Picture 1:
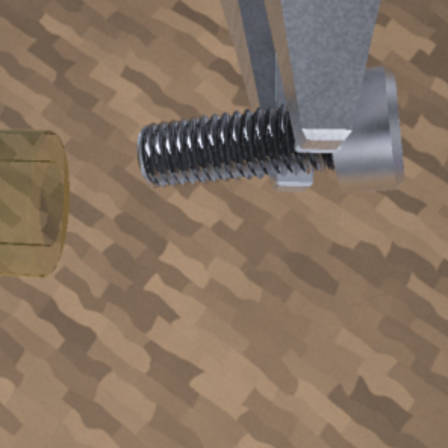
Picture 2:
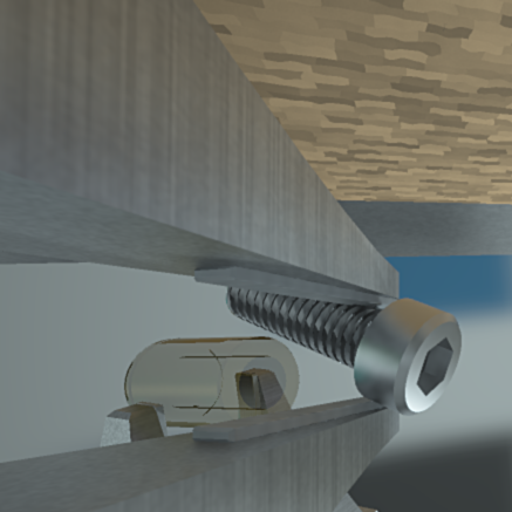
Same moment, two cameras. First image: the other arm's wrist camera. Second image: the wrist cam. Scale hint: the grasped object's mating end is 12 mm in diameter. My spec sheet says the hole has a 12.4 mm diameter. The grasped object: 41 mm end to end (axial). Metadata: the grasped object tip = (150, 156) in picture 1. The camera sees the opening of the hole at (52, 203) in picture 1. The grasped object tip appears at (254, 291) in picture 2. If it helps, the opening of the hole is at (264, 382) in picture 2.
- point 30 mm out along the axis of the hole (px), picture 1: (262, 211)
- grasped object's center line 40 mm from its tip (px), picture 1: (391, 127)
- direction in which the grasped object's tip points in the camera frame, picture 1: [-0.89, 0.09, 0.45]
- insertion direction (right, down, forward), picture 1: [-0.99, -0.03, 0.12]
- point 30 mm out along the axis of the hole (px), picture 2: (380, 383)
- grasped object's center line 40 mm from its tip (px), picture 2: (430, 364)
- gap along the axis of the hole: 12.0 mm
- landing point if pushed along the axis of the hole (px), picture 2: (205, 293)
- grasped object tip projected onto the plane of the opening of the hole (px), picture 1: (85, 154)
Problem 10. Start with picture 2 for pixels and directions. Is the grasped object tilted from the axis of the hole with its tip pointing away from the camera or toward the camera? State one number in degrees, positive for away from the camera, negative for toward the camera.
2
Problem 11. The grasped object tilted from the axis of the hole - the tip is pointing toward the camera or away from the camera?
away
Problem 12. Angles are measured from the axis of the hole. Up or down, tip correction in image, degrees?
Down 21°
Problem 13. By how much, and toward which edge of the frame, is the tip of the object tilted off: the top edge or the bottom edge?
21° toward the top edge
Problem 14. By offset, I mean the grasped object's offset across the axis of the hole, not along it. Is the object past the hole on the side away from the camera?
No
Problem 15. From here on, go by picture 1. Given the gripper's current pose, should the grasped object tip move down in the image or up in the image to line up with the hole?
down
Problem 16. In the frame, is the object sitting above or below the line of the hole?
Above
